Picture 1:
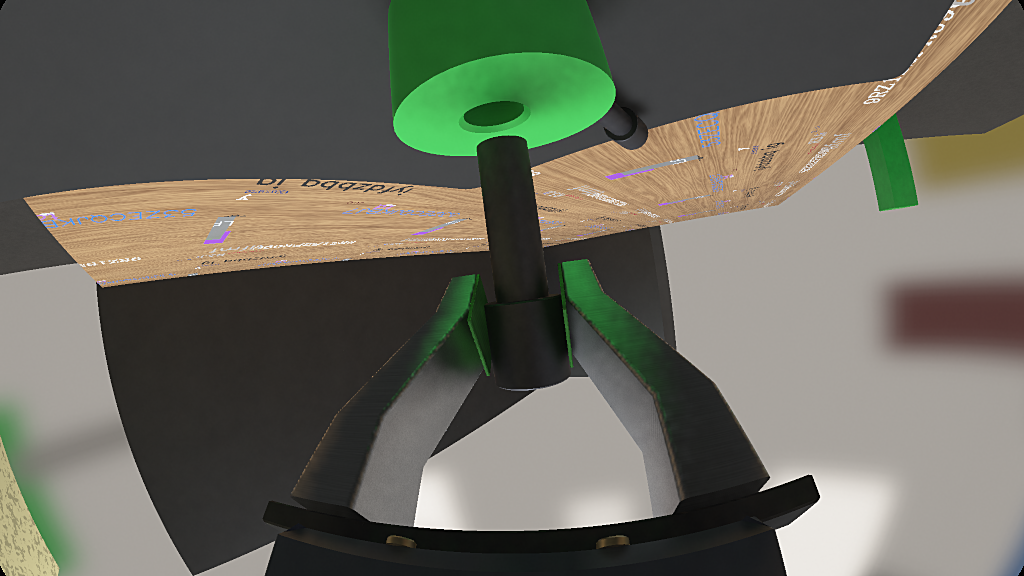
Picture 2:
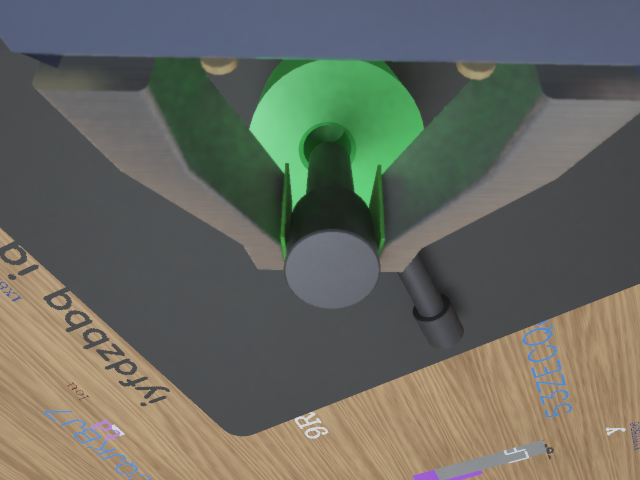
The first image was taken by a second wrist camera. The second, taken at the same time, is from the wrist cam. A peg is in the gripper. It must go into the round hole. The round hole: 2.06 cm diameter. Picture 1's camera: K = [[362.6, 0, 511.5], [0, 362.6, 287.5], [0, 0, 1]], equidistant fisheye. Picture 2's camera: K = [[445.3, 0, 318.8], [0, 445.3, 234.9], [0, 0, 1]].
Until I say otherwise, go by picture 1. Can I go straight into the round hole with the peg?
Yes. It's lined up and straight, so push it straight in.
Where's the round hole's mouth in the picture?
(494, 118)
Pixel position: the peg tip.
(501, 145)
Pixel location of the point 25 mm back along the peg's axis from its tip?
(511, 217)
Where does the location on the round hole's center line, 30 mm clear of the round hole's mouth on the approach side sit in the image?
(509, 202)
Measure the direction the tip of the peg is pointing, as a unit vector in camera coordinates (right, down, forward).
[-0.13, -0.99, -0.02]
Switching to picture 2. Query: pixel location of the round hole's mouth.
(327, 150)
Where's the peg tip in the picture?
(329, 161)
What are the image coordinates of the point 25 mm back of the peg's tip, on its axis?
(330, 187)
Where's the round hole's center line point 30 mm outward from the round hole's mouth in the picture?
(330, 179)
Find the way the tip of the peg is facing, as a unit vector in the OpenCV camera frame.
[0.01, -0.51, 0.86]
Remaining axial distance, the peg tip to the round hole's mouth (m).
0.0099 m
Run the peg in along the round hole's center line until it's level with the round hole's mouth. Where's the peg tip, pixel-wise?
(328, 153)
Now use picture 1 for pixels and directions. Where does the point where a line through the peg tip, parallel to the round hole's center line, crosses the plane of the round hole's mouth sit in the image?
(497, 119)
